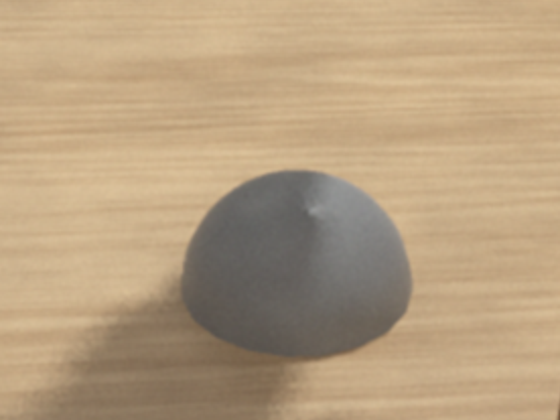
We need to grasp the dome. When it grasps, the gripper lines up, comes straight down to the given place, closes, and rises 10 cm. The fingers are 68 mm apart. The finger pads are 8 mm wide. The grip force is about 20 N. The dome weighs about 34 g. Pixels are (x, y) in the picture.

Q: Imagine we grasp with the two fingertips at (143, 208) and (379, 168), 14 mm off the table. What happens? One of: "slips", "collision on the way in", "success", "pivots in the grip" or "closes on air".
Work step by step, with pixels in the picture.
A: Way in: clear.
The fingers overlap it by 4 mm from their tips.
They meet a corner or a slope.
That's too steep for friction to hold.
Answer: slips
